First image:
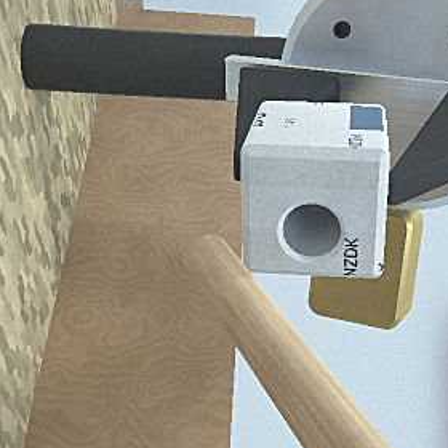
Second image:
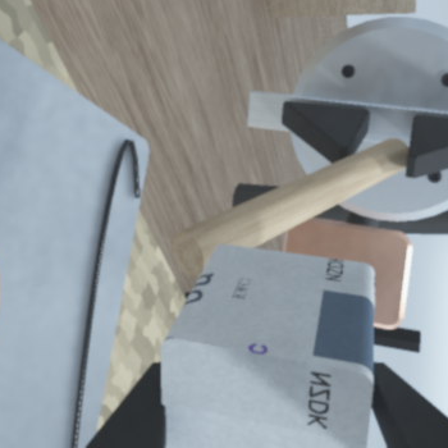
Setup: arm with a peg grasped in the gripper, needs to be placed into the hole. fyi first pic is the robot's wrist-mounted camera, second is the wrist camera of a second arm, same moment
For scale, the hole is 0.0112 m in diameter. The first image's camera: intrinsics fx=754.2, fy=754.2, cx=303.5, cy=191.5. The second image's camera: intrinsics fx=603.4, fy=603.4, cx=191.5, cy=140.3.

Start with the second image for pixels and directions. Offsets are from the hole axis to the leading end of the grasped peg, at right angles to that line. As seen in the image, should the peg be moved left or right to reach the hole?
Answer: Right
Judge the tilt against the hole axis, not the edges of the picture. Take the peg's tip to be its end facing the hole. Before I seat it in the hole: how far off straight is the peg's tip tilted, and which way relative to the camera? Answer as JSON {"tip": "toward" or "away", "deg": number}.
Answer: {"tip": "away", "deg": 12.3}
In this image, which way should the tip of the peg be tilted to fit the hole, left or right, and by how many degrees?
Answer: Right, 27.4 degrees
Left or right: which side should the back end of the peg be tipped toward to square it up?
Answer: Left
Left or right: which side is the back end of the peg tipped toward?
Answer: Right
